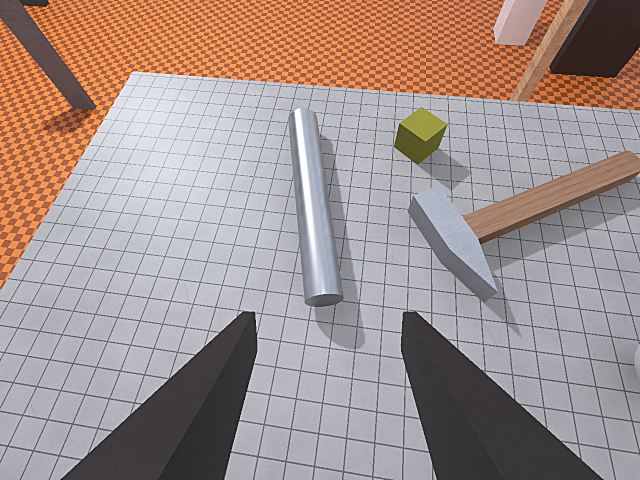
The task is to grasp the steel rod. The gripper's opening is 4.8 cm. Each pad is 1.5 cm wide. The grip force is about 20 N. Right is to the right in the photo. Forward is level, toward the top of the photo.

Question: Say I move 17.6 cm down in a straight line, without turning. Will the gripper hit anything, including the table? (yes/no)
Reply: yes
